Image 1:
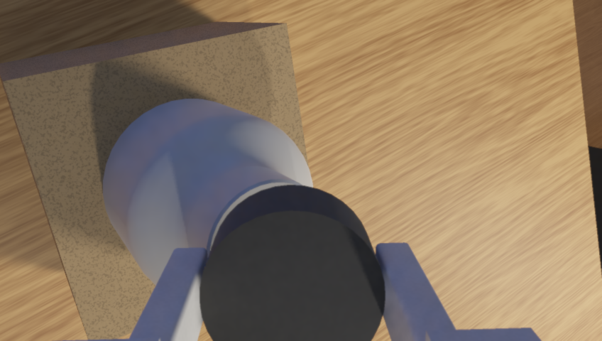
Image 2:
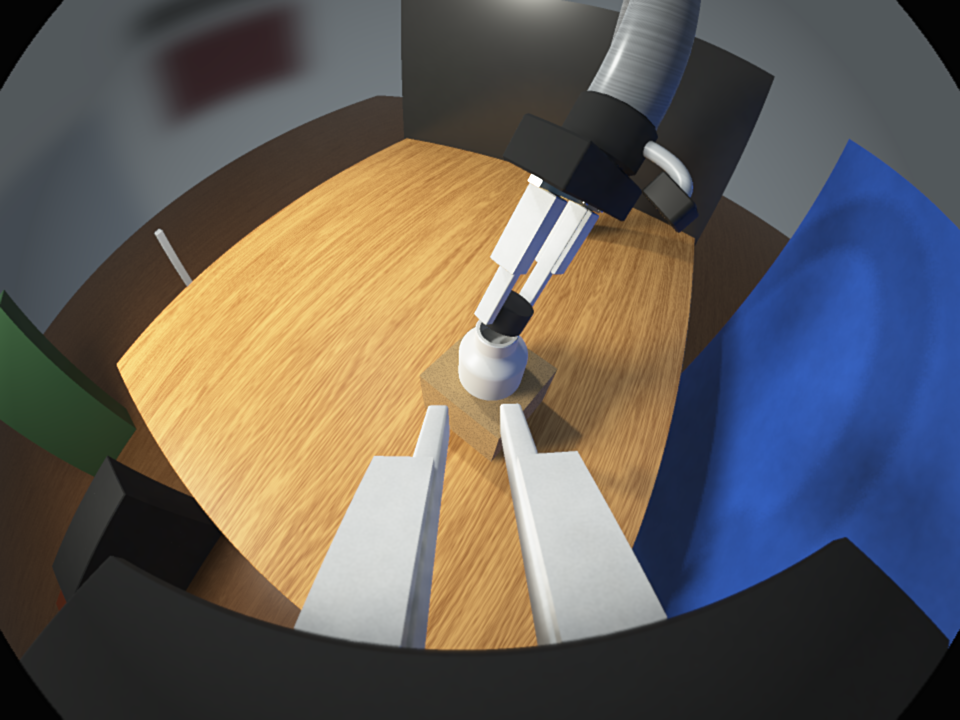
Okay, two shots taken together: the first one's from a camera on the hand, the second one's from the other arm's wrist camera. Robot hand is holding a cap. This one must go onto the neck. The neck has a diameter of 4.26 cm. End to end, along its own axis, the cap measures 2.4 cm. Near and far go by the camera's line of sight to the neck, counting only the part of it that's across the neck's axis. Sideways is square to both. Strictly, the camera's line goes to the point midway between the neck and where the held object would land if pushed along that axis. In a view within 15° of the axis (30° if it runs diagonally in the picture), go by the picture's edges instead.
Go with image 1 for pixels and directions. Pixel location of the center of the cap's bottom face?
[291, 261]
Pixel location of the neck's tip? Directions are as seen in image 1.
[272, 246]
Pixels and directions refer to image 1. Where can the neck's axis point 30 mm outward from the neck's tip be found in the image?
[322, 284]
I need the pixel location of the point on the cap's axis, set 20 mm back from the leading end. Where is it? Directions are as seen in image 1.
[292, 292]
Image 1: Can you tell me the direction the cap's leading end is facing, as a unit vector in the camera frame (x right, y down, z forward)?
[-0.02, -0.25, 0.97]
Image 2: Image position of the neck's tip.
[497, 329]
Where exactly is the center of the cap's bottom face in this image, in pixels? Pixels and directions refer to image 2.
[499, 320]
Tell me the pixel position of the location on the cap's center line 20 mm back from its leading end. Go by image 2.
[509, 303]
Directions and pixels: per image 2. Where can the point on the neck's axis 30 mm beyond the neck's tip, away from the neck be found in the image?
[501, 308]
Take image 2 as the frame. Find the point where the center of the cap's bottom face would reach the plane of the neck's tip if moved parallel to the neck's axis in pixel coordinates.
[497, 329]
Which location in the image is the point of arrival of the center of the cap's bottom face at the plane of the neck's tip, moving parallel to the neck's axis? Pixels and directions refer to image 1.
[271, 246]
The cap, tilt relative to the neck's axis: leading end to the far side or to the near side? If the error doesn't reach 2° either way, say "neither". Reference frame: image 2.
near side
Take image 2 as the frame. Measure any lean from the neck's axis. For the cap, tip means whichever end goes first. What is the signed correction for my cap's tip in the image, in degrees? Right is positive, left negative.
18°
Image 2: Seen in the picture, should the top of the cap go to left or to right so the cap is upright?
left
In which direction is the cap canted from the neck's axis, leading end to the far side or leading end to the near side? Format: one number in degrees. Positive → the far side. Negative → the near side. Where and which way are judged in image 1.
21
